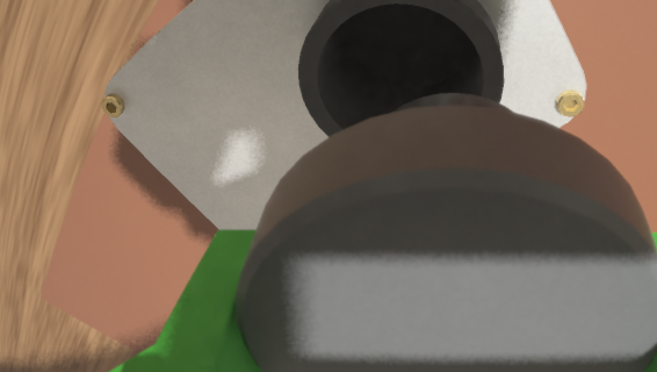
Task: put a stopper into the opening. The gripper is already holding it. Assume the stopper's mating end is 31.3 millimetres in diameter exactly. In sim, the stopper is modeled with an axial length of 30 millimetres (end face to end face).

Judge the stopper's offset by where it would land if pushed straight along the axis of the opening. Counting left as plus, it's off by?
-10 mm

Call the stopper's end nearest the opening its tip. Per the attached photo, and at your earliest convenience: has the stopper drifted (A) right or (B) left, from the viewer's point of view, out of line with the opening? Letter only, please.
A

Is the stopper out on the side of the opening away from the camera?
No
